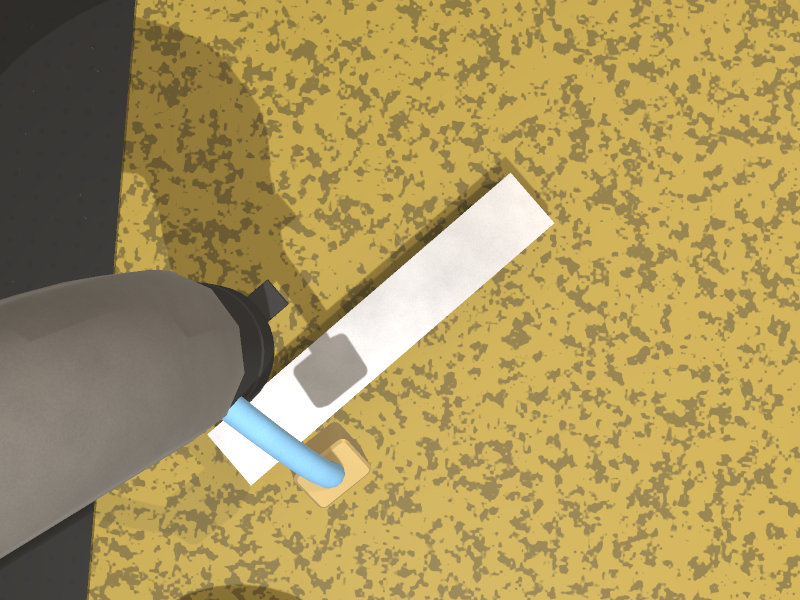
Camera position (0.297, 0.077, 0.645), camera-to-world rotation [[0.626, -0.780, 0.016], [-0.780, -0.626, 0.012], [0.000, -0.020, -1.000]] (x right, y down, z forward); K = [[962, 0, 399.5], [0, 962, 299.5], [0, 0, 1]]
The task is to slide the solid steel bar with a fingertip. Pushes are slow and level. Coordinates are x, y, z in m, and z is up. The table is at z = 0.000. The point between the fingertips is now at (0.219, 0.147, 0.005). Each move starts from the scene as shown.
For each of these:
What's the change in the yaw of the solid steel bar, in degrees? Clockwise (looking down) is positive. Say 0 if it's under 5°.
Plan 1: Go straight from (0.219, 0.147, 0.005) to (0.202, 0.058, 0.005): -26
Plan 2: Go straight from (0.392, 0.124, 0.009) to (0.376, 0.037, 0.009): 21
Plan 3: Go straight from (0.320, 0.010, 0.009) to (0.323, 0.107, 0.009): -25
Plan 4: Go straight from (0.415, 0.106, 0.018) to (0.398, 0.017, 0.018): 24
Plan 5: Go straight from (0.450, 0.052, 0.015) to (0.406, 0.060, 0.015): 0
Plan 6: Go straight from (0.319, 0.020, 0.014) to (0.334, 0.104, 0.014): -25
